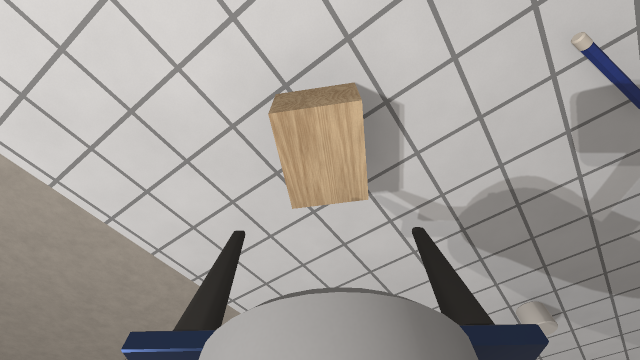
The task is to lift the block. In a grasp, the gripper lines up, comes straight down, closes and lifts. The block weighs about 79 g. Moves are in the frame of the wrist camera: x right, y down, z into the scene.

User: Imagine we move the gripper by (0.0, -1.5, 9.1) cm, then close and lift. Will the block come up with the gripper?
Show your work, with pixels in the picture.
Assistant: Open fingertips: (275, 191) and (373, 190)
Their height above the table: 1.4 cm
Way in: clear.
The fingers overlap it by 2.2 cm from their tips.
They meet a corner or a slope.
That's too steep for friction to hold.
Answer: No.
